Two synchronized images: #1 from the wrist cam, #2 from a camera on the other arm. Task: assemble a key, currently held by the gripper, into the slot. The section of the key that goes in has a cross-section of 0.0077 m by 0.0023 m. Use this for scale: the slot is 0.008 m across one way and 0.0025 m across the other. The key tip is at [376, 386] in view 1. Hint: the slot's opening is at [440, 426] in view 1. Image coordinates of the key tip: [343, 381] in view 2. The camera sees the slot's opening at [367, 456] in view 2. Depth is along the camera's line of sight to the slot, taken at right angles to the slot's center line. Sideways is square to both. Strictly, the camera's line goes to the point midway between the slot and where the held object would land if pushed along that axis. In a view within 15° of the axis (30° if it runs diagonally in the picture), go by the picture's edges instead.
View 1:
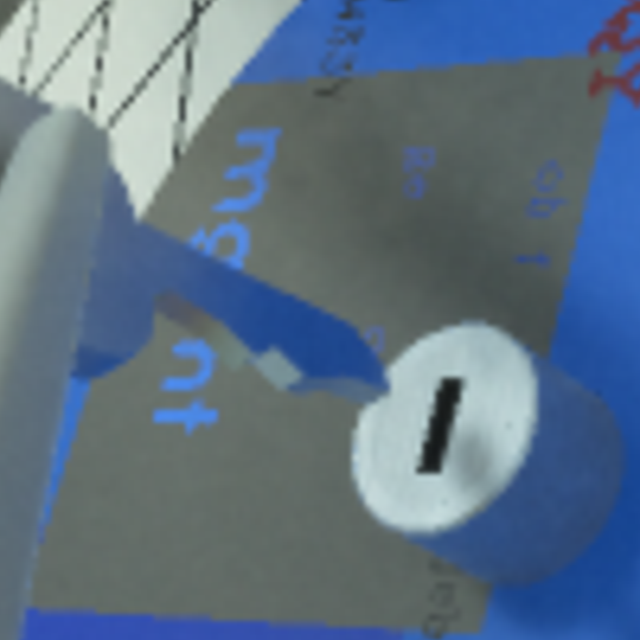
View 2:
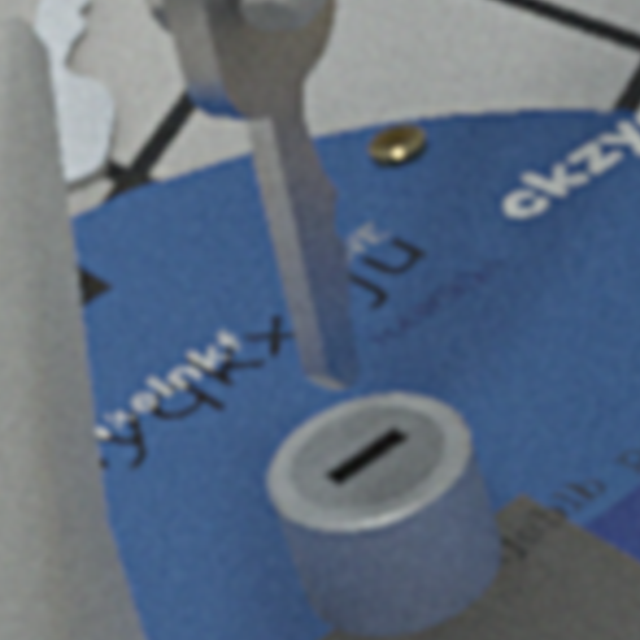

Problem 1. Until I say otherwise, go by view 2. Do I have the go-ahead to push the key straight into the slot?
No. Tilt the key's tail end 5 degrees left and 3 degrees closer to the camera, pivoting on its tip. Roll it 29 degrees clockwise, as seen from its tail end. Then slide it straight in.
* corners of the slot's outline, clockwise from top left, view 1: [440, 379], [465, 379], [441, 473], [416, 473]
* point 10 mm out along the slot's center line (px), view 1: [363, 377]
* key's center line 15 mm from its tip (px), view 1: [246, 325]
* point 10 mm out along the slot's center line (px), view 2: [337, 365]
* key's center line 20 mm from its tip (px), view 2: [296, 172]
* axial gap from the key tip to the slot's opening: 8.3 mm
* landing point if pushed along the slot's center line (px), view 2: [367, 456]
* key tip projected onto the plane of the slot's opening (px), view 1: [440, 426]
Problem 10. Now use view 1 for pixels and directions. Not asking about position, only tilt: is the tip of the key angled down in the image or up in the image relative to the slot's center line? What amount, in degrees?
5 degrees up
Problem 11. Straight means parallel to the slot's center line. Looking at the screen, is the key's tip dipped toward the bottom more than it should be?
No
